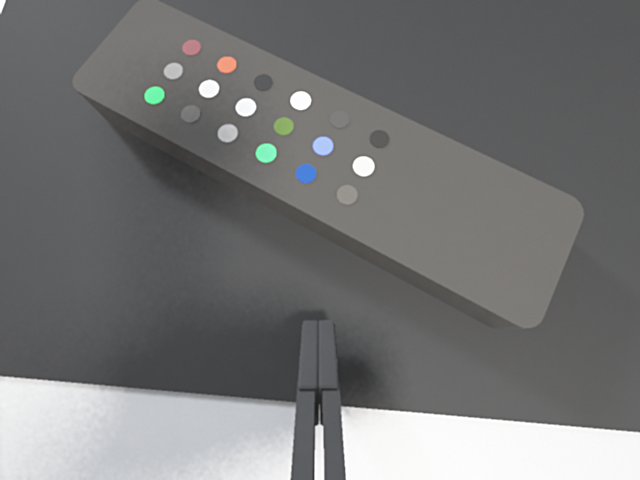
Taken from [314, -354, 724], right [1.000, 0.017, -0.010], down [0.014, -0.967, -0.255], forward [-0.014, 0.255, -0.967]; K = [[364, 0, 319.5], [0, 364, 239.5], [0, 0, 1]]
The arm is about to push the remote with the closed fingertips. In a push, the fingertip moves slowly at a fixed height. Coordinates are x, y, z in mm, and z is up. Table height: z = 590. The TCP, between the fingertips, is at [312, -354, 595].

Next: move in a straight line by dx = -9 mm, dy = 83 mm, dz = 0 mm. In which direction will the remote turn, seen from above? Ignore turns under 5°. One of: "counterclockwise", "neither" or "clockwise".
neither

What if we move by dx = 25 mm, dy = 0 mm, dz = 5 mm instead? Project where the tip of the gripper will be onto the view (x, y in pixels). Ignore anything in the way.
[392, 337]
